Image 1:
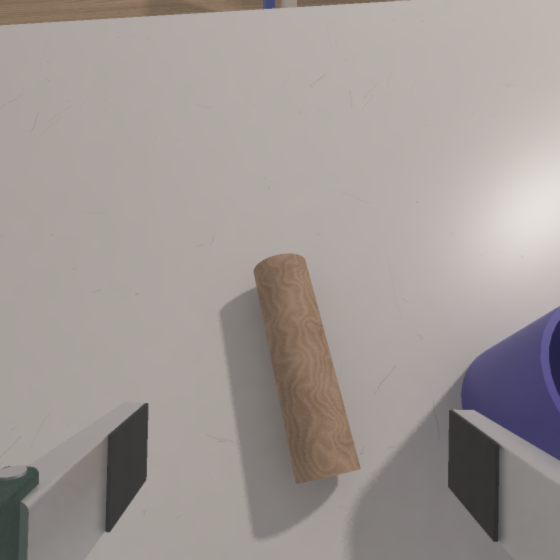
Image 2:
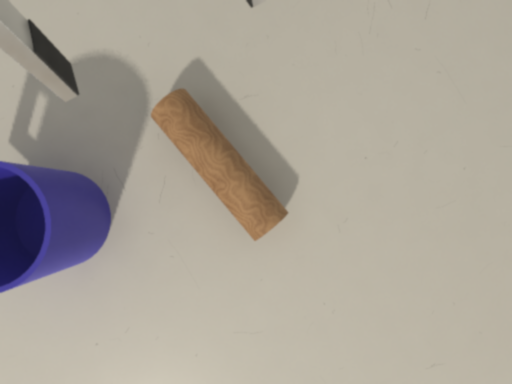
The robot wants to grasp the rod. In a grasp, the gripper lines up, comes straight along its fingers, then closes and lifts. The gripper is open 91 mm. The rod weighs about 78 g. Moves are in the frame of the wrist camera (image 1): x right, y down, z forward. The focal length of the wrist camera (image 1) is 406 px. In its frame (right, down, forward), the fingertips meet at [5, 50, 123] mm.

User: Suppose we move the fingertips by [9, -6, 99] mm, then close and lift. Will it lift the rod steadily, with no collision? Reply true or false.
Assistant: false

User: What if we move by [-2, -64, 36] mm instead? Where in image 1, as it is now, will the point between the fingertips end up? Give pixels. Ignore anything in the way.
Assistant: [287, 243]

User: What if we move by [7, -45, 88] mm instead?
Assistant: [304, 289]

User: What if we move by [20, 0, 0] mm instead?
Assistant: [364, 444]
